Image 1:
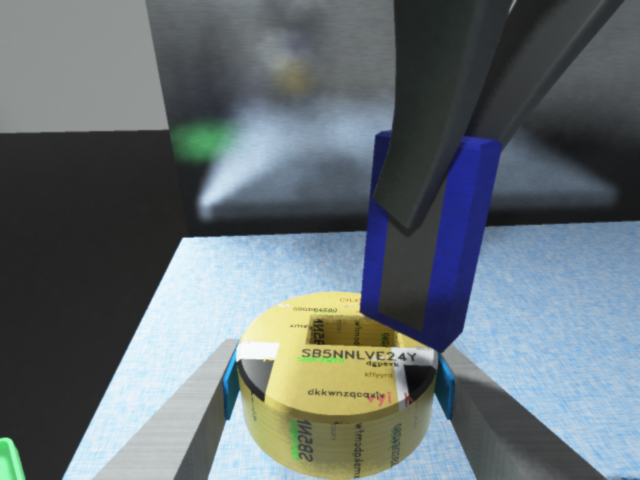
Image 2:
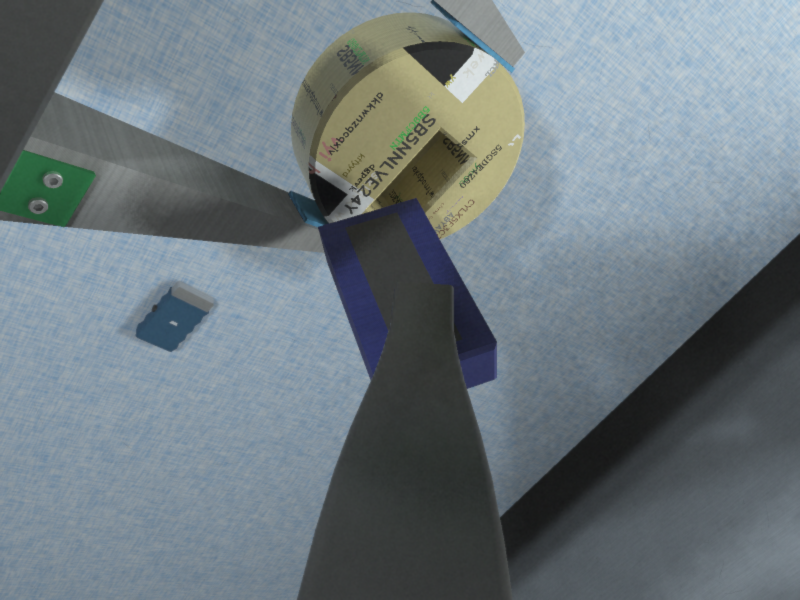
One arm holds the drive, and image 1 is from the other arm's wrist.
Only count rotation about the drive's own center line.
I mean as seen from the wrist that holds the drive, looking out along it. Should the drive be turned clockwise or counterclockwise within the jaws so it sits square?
Clockwise

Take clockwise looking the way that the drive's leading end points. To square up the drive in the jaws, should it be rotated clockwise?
Yes
